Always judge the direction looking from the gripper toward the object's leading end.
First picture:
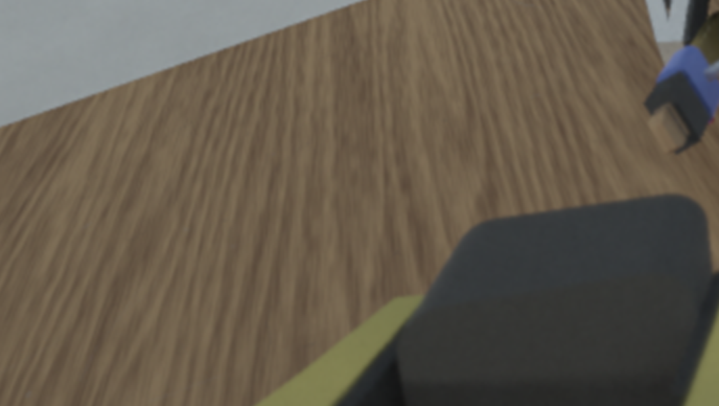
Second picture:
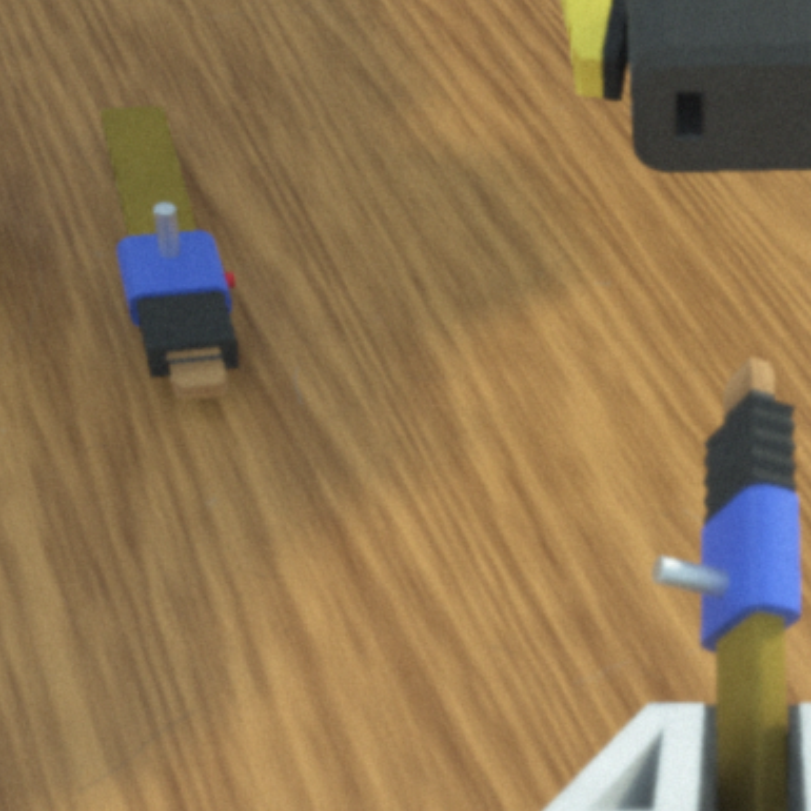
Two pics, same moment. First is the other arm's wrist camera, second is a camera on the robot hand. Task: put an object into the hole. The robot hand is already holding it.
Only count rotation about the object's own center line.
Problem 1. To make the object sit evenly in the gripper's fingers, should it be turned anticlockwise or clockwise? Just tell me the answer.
Anticlockwise
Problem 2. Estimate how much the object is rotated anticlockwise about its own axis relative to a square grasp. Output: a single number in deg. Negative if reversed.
-28
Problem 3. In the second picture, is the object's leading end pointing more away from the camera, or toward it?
Away
